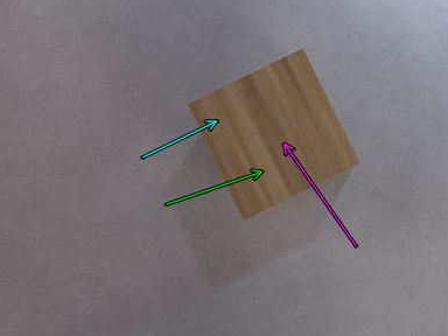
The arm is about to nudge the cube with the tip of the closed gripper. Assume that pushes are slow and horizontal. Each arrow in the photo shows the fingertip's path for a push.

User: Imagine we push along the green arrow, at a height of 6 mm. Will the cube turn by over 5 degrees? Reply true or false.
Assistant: true

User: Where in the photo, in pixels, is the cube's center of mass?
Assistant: (278, 137)

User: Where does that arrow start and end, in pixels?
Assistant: From (165, 204) to (261, 171)
